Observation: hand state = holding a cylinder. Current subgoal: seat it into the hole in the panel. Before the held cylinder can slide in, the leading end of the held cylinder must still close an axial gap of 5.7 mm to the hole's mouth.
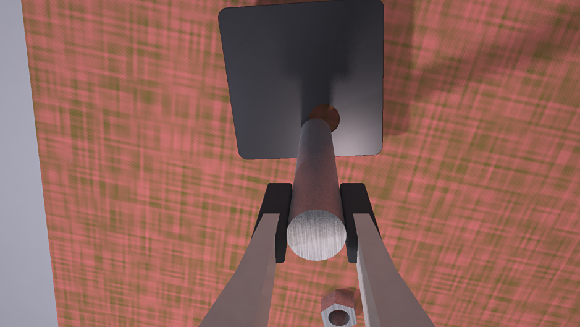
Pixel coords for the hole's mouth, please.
(324, 119)

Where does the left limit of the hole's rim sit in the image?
(309, 116)

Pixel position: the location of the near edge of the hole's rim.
(326, 104)

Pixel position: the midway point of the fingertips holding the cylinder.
(316, 192)

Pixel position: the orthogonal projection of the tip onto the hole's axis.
(324, 121)

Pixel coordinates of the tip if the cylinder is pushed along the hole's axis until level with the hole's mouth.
(316, 130)

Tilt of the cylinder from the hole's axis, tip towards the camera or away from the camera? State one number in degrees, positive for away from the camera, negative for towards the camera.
1

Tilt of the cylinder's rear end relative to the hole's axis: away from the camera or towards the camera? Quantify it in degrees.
towards, 1°

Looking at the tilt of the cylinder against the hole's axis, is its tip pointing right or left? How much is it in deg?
left, 3°

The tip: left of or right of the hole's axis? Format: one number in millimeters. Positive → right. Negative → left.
-3.7

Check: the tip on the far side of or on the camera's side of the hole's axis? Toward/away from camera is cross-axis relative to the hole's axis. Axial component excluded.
far side
